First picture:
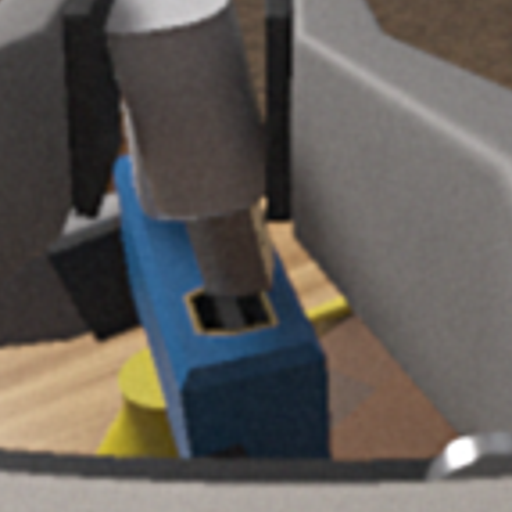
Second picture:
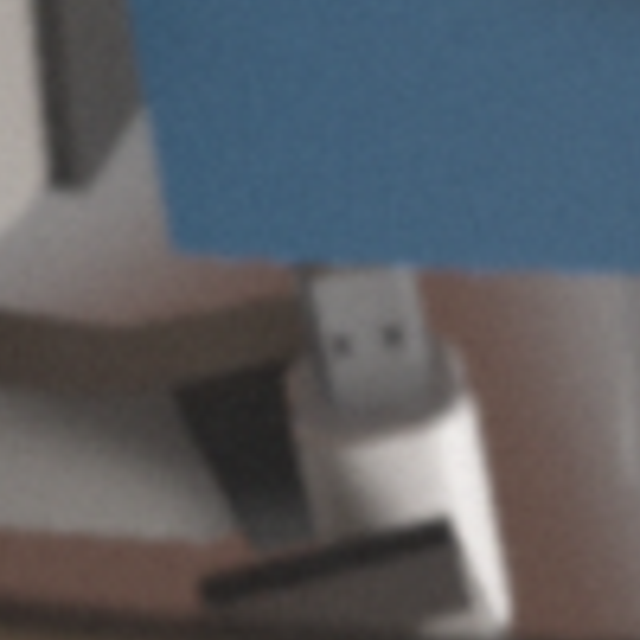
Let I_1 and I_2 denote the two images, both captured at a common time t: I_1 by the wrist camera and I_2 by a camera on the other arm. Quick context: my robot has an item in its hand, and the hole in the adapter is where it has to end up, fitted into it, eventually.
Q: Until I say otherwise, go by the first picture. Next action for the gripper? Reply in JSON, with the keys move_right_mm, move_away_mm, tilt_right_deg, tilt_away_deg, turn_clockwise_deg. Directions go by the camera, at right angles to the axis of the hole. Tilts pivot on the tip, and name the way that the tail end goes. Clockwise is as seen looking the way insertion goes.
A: {"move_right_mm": -1.7, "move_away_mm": 0.9, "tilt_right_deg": 8, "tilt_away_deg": -4, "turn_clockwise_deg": -16}
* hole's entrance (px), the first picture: [228, 306]
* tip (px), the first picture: [241, 275]
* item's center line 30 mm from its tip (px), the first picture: [175, 34]
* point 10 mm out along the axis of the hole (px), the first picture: [221, 238]
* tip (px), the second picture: [346, 241]
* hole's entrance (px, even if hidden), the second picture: [353, 198]
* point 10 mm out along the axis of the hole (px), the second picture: [366, 309]
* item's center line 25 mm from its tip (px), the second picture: [402, 518]
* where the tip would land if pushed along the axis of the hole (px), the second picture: [339, 181]
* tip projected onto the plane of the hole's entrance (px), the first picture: [244, 310]
